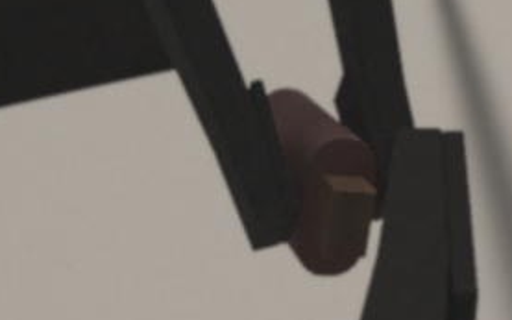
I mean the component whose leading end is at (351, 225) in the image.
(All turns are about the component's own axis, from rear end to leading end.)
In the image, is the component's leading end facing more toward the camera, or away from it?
toward

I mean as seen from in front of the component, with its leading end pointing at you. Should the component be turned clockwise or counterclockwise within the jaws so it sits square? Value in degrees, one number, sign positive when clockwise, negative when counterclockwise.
-16.4

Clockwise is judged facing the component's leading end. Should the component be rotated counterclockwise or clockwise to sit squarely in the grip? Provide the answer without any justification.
counterclockwise
